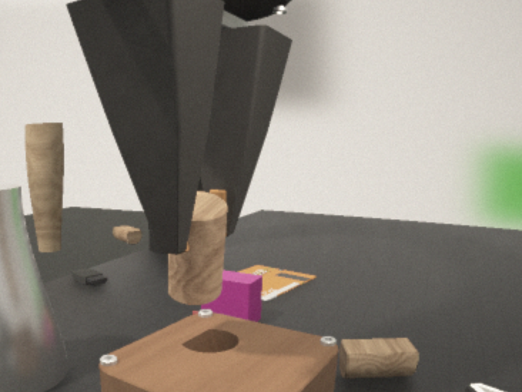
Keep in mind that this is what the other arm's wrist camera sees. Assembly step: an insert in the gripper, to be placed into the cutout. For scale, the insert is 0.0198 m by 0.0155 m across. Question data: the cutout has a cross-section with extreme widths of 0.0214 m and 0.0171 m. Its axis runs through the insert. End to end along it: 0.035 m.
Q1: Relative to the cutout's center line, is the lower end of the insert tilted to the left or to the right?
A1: left
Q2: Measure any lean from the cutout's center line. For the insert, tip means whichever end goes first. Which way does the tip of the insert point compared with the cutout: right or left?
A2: Left
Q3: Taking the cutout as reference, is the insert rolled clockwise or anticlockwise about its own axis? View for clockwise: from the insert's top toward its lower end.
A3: anticlockwise
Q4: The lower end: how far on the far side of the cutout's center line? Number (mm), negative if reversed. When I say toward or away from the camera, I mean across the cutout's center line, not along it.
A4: 4
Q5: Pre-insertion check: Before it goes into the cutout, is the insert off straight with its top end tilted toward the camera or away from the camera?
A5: Its top end is tilted 20° toward the camera.
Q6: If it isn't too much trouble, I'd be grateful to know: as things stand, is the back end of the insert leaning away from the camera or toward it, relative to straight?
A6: Toward
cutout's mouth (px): (209, 340)
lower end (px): (194, 289)
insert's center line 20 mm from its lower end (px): (195, 242)
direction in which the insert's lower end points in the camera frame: [-0.01, 0.86, 0.51]
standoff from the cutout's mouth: 19 mm
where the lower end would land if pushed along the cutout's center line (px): (194, 336)
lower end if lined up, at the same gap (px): (210, 292)
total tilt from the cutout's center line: 21 degrees
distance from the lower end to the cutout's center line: 7 mm
